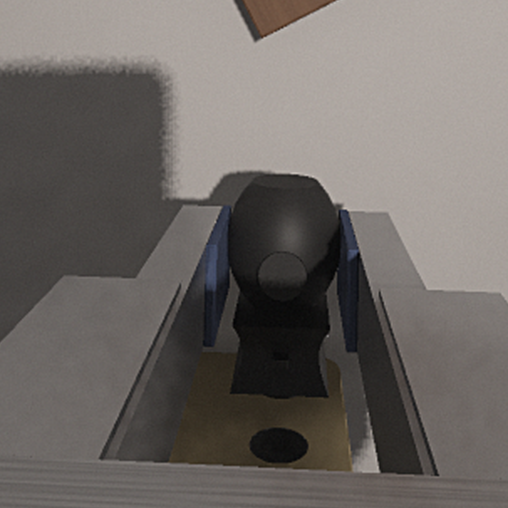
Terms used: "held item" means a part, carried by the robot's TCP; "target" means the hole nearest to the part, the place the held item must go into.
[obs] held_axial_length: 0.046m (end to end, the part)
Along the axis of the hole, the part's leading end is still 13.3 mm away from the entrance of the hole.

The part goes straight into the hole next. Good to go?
Yes. It's lined up and straight, so slide it straight in.
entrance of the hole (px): [278, 444]
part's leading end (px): [280, 385]
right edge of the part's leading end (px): [305, 386]
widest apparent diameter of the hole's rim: 57 px
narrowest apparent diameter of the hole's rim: 35 px
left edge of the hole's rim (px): [250, 443]
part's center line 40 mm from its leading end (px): [284, 208]
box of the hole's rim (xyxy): [250, 427, 307, 463]
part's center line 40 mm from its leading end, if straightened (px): [284, 208]
